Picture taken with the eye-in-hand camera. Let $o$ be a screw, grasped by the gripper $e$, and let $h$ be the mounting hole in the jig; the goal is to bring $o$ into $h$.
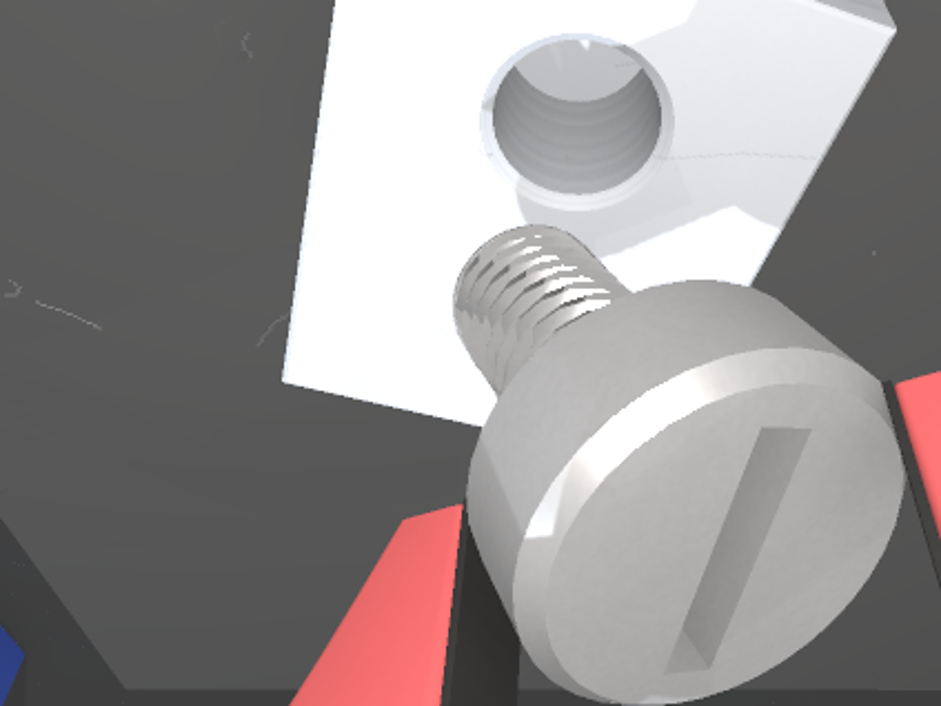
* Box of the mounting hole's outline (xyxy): [492, 45, 662, 201]
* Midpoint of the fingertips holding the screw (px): (684, 481)
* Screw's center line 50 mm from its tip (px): (716, 537)
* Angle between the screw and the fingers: 25 deg
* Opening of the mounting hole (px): (576, 128)
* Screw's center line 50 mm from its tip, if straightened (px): (499, 645)
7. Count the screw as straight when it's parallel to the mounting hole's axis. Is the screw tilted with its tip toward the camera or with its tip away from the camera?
It's tilted 14° with its tip away from the camera.
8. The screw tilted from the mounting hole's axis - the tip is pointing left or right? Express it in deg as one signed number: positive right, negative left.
-22
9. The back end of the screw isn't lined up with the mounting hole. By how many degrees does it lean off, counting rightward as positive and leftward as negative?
+22°
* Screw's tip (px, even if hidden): (524, 296)
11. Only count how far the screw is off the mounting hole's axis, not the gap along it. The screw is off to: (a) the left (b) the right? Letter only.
a
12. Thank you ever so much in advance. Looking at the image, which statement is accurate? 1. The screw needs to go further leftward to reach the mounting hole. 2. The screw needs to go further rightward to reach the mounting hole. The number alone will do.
2
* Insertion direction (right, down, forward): [0.01, -0.73, 0.68]
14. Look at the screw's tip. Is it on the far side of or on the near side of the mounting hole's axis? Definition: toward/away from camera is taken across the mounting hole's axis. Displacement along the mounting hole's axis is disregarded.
Far side
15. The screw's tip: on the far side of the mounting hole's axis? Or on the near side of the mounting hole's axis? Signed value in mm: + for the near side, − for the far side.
-15
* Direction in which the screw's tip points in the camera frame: [-0.38, -0.53, 0.76]
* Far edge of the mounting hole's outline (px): (572, 201)
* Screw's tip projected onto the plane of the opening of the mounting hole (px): (530, 224)
